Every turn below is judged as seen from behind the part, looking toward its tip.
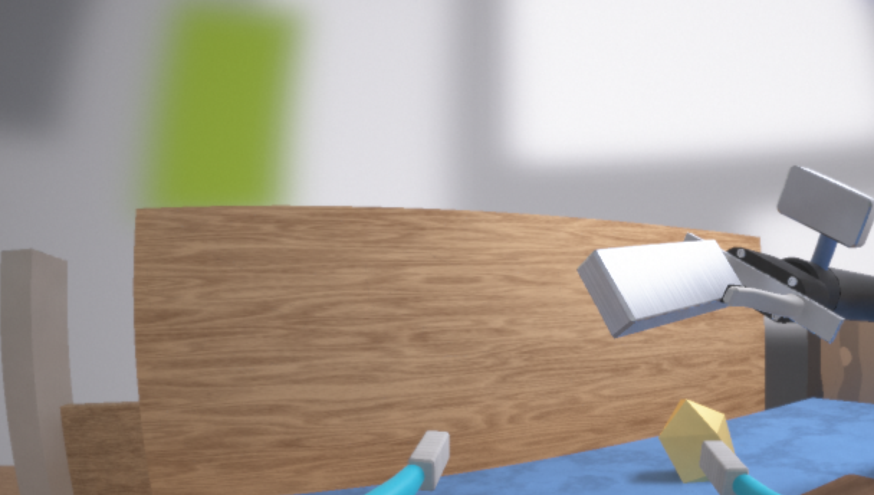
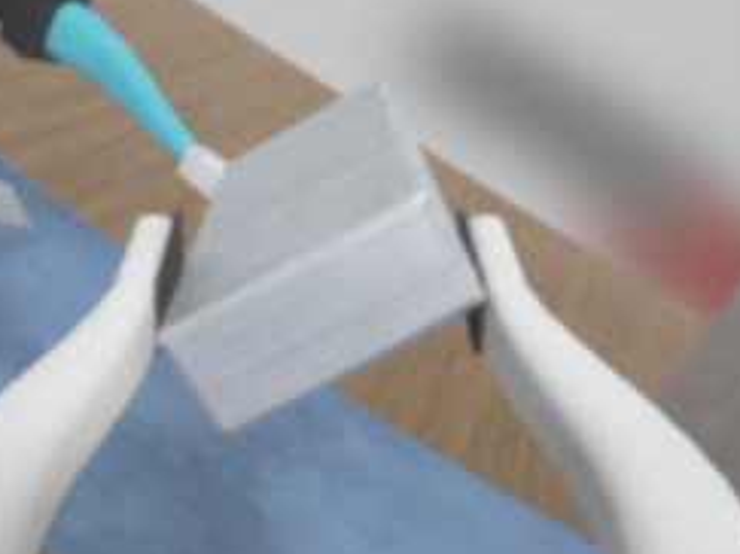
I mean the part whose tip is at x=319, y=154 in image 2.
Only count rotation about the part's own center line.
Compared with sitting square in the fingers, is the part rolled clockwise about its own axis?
no

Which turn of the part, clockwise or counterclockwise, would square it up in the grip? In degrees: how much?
clockwise, 30 deg
